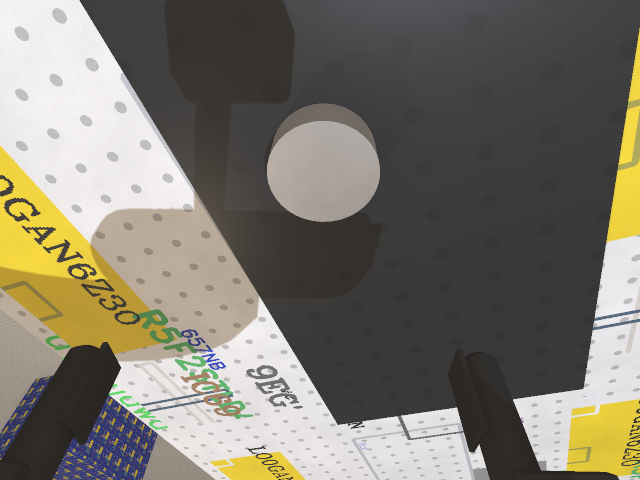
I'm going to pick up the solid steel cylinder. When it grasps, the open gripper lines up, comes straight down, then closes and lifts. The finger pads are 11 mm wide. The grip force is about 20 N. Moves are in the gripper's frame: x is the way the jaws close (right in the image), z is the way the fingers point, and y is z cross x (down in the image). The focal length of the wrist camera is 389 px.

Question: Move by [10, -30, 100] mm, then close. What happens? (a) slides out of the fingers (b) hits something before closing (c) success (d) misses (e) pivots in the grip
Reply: a

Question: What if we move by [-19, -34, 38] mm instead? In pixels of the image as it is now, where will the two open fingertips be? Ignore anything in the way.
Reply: [69, 172] and [377, 177]

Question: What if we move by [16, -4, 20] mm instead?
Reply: [191, 291] and [490, 296]
